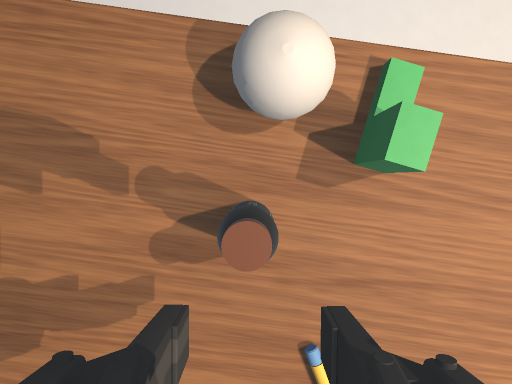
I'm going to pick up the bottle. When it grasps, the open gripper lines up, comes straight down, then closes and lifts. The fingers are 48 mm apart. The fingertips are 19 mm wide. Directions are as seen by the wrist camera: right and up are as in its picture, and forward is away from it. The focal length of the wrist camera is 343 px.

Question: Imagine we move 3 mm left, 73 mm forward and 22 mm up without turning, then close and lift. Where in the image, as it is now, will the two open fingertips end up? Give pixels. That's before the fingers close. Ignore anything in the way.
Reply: [209, 240] and [292, 241]

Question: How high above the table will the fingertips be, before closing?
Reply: 81 mm

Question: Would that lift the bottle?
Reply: Yes

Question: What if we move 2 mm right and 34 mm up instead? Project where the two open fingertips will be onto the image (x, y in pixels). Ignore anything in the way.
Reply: [193, 237] and [324, 238]

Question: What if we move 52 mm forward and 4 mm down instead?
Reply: [208, 297] and [301, 298]

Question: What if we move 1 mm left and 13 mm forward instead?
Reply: [192, 317] and [311, 318]
